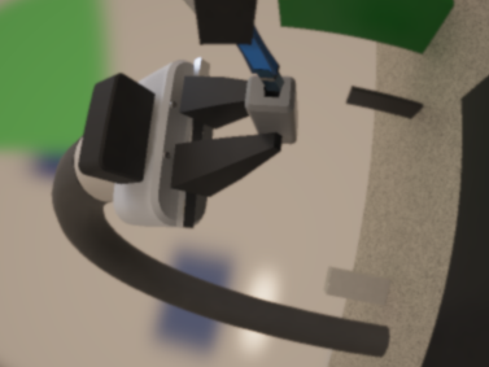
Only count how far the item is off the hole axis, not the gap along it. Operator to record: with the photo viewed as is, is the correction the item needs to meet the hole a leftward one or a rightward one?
Leftward

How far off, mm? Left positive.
-2 mm

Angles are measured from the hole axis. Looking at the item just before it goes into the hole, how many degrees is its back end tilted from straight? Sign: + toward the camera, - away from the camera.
-6°

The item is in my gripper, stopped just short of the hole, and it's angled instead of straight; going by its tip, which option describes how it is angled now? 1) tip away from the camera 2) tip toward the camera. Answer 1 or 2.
2

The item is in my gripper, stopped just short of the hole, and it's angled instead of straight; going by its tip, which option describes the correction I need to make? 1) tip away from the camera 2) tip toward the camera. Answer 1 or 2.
1

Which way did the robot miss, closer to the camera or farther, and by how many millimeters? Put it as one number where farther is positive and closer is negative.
-5 mm

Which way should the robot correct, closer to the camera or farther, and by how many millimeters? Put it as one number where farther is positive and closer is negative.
+5 mm

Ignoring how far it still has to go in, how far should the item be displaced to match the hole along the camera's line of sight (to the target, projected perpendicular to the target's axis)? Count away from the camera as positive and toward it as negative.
+5 mm

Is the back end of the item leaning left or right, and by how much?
Left, 10°

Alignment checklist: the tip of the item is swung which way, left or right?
right
